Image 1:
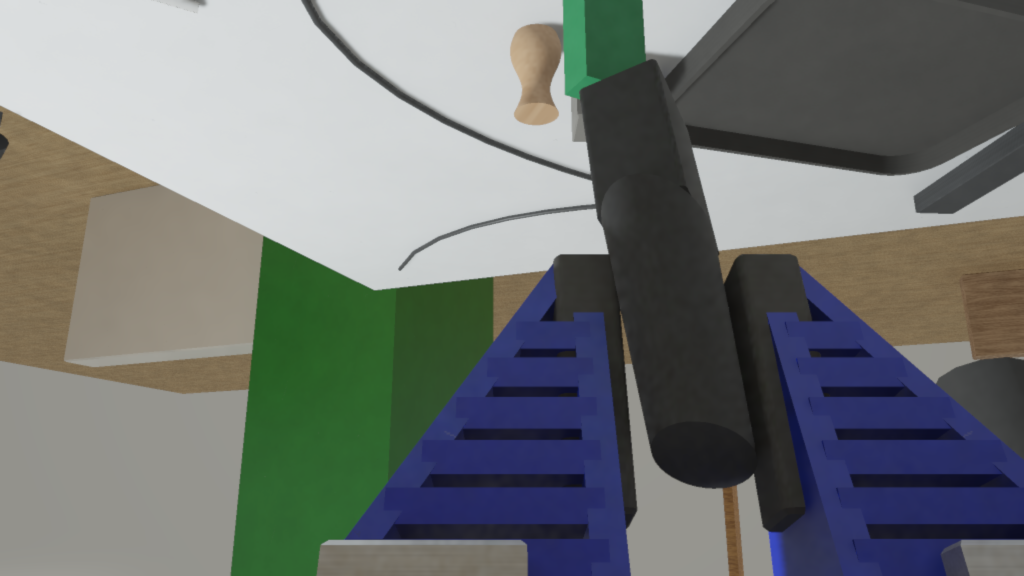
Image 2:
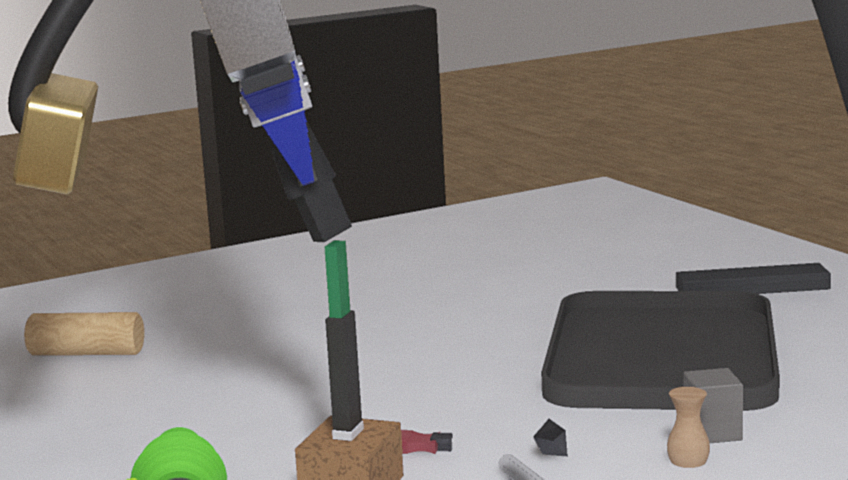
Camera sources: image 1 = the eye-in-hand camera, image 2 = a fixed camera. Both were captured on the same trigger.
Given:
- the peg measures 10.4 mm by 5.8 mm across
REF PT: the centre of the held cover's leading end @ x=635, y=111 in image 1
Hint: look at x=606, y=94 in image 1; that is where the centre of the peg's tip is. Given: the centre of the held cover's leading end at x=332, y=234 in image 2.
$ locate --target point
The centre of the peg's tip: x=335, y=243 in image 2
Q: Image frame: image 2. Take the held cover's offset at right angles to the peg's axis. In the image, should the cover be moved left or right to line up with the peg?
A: Right

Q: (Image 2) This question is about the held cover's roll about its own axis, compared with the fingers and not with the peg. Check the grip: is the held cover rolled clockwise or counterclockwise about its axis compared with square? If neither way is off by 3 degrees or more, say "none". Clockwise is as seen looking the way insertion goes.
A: counterclockwise

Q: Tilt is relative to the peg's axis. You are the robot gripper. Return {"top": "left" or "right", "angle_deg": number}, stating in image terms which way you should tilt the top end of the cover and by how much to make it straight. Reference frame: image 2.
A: {"top": "right", "angle_deg": 19}

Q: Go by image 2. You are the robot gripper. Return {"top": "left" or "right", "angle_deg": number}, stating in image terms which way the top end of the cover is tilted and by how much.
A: {"top": "left", "angle_deg": 19}

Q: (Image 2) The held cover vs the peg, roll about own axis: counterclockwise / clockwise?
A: clockwise

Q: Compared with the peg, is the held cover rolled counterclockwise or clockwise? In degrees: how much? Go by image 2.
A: clockwise, 36 degrees

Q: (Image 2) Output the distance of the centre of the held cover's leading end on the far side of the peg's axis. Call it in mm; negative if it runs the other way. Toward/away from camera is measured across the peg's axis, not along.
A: 3.9

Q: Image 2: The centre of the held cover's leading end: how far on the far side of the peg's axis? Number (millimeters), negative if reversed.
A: 3.9

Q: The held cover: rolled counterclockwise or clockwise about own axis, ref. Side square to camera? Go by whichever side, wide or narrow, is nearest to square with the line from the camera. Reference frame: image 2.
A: counterclockwise

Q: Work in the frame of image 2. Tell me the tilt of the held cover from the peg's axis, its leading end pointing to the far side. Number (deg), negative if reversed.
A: -2
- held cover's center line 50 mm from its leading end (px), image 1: x=701, y=439
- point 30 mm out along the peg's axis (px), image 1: x=614, y=295
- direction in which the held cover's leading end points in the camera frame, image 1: [-0.04, -0.82, 0.58]
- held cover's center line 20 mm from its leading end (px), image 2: x=314, y=193
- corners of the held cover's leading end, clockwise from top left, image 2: x=312, y=242, x=341, y=226, x=353, y=226, x=324, y=242
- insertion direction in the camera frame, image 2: [0.05, 0.96, 0.27]
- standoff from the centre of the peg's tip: 3.1 mm
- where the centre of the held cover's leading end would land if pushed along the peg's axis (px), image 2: x=333, y=241
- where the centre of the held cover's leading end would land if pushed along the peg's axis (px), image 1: x=634, y=92

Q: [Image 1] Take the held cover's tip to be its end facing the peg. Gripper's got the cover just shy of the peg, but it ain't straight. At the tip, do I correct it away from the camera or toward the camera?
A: Toward
